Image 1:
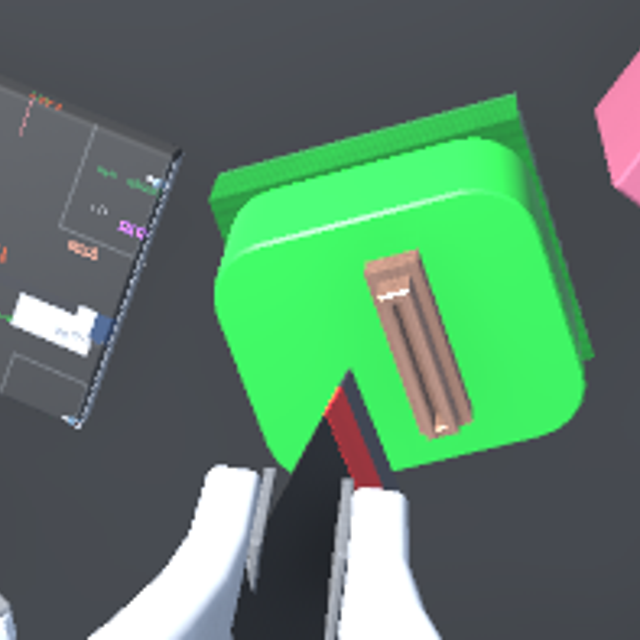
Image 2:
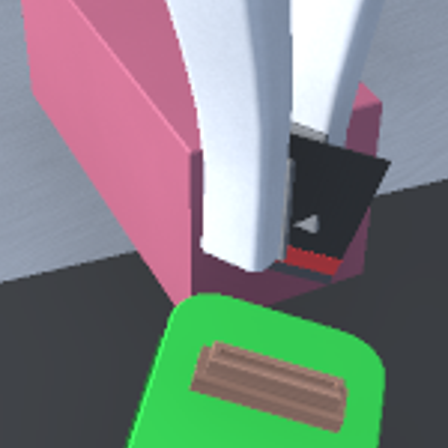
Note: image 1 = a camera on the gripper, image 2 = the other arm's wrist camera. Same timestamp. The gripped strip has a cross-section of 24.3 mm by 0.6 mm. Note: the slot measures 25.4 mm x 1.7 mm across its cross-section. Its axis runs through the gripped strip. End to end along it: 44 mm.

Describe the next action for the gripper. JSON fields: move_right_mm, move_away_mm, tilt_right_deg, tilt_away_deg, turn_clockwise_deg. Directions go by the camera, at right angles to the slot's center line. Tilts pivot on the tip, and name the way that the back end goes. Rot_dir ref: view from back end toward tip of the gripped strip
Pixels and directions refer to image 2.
{"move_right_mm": 9.4, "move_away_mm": 4.1, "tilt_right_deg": -1, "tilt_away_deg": 18, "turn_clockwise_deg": 3}
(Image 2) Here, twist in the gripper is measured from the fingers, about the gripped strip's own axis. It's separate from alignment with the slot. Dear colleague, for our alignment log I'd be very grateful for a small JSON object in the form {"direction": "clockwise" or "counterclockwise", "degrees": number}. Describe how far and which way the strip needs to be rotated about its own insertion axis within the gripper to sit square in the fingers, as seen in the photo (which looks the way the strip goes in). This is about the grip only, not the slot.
{"direction": "clockwise", "degrees": 29}
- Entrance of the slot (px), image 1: (418, 367)
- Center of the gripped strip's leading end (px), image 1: (377, 437)
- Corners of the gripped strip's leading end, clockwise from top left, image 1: (348, 371), (352, 370), (405, 502), (401, 503)
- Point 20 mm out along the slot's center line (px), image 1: (417, 444)
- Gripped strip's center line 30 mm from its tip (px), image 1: (299, 597)
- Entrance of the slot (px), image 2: (279, 368)
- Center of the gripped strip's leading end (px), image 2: (269, 268)
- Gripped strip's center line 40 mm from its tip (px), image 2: (314, 154)
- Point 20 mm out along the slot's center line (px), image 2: (305, 305)
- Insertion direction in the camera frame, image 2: [-0.32, 0.70, 0.64]
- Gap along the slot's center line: 30 mm
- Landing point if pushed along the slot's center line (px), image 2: (232, 365)
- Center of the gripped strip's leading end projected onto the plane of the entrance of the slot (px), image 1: (385, 323)
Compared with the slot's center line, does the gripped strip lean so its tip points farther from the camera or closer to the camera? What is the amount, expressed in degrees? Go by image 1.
Closer, 5 deg
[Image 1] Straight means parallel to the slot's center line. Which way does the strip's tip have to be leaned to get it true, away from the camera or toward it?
Away
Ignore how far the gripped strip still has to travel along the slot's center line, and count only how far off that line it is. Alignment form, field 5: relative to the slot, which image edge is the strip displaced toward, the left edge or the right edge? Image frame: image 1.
Left edge
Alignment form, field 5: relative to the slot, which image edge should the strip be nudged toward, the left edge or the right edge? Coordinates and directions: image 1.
Right edge
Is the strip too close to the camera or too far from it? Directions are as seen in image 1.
Too close
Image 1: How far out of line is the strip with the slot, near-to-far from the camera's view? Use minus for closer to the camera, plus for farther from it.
-8 mm
